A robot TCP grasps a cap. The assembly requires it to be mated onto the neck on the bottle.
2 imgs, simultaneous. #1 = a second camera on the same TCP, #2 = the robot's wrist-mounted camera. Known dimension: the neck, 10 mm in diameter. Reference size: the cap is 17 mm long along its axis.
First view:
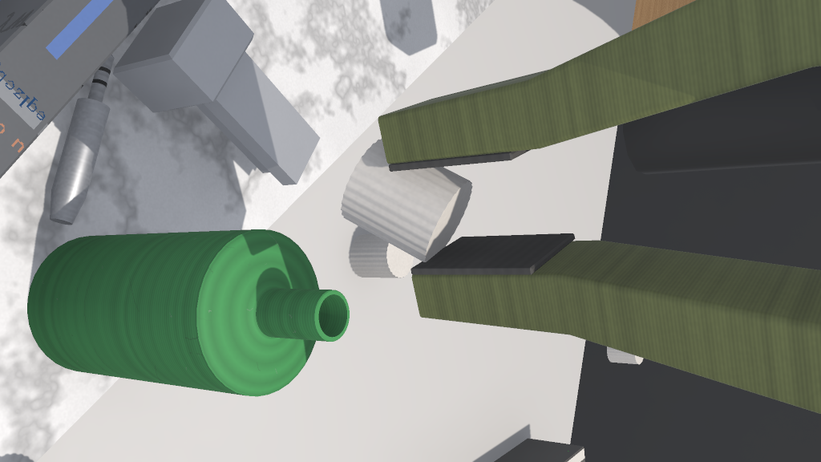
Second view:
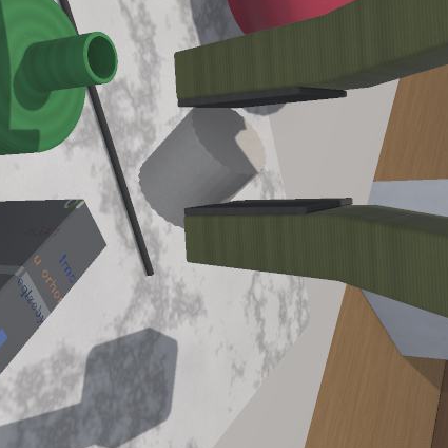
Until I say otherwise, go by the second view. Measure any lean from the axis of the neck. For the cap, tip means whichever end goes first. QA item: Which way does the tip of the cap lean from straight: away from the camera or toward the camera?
The tip leans 7.6° away from the camera.

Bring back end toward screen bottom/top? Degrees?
Toward screen bottom, 34.2°
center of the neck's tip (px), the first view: (333, 315)
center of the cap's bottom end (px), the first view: (366, 178)
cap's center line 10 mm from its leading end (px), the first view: (415, 204)
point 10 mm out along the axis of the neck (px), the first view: (373, 317)
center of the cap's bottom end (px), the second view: (175, 192)
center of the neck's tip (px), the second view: (101, 57)
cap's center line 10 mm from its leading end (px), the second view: (207, 160)
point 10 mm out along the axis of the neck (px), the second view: (143, 51)
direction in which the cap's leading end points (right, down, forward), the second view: [-0.57, 0.57, 0.59]
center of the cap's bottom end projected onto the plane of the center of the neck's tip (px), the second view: (109, 194)
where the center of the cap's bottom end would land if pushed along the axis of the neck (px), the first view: (302, 184)
